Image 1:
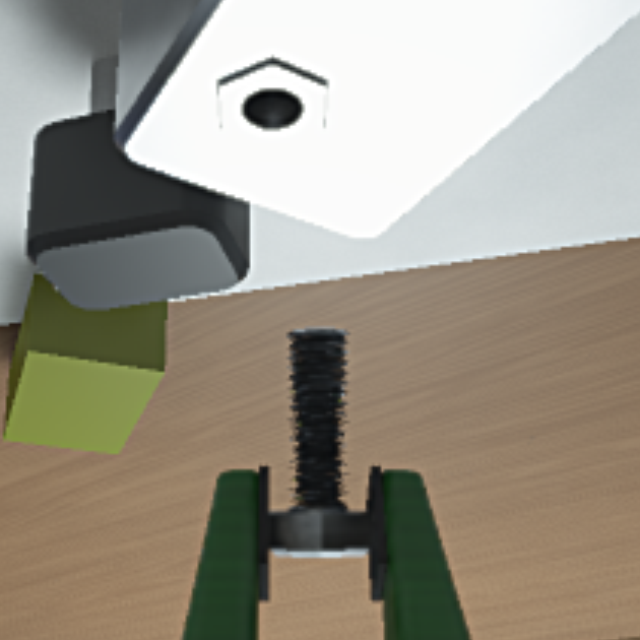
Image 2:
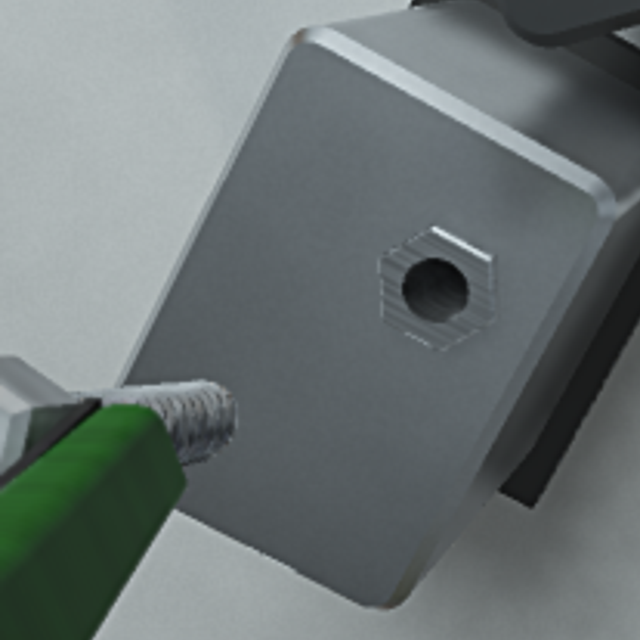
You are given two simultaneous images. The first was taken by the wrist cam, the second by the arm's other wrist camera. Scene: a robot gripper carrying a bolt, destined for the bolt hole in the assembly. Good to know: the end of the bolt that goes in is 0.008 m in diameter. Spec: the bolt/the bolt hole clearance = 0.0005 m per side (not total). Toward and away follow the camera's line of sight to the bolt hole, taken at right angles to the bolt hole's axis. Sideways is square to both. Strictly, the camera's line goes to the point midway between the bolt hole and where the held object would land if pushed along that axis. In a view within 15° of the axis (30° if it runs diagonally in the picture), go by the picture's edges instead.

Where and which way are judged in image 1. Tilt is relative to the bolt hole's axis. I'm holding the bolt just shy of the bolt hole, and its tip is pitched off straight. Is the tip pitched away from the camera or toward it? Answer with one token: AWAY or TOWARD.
TOWARD

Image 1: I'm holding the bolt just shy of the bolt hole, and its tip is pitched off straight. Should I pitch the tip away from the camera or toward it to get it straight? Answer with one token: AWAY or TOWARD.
AWAY

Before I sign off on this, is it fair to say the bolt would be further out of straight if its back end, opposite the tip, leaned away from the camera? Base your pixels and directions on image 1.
Yes

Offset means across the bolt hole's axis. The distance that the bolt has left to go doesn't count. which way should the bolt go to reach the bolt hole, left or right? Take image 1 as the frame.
left
